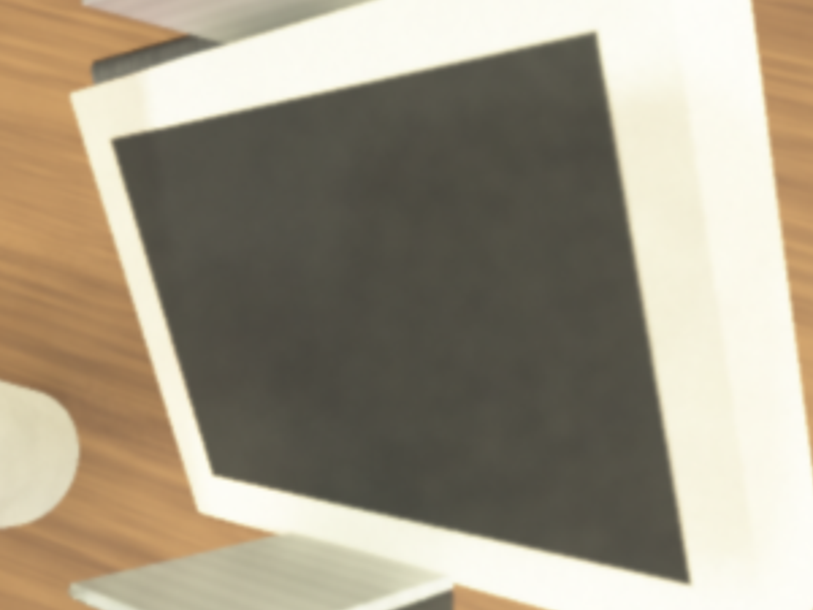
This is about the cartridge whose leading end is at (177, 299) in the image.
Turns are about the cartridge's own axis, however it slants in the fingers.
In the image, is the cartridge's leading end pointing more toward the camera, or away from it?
away
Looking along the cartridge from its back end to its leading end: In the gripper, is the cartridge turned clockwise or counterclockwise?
counterclockwise
